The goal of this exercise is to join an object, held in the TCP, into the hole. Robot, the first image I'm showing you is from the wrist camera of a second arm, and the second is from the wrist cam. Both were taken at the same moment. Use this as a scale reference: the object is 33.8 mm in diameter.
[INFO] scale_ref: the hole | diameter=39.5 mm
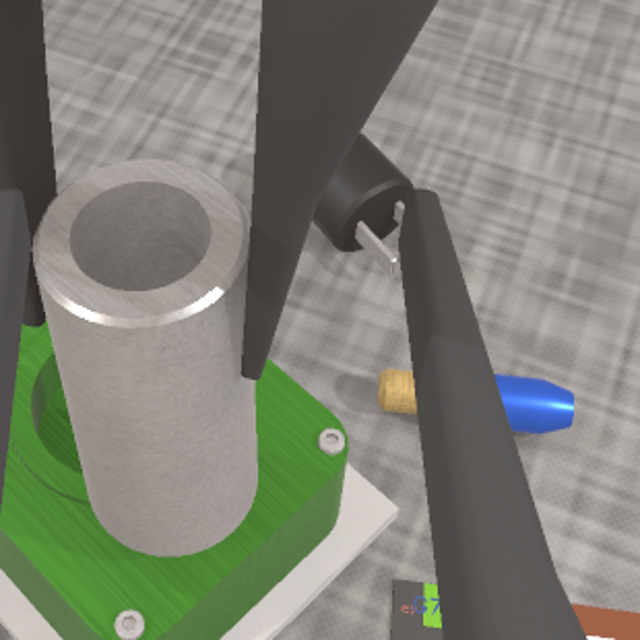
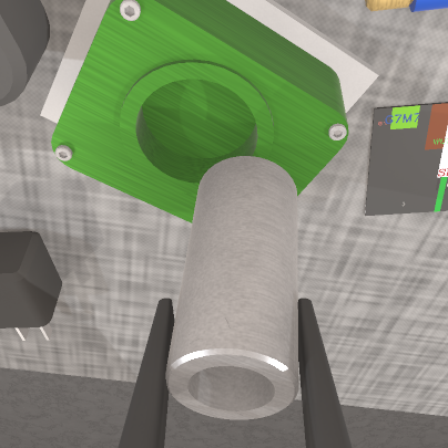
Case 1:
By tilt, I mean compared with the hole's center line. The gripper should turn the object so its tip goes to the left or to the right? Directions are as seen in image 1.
So the tip goes to the left.
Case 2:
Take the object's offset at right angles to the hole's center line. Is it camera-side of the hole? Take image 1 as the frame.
Yes.
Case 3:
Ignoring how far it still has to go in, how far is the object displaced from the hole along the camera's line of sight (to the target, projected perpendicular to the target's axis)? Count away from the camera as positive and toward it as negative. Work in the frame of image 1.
-23.8 mm
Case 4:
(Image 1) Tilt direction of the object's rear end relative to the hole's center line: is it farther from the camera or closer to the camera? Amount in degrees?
farther, 0.9°
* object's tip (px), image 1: (172, 475)
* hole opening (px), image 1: (122, 397)
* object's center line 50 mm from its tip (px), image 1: (152, 327)
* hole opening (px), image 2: (196, 135)
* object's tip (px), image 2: (247, 197)
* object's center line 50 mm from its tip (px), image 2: (237, 312)
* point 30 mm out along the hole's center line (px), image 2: (189, 195)
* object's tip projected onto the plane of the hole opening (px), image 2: (247, 182)
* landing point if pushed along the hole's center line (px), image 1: (173, 494)
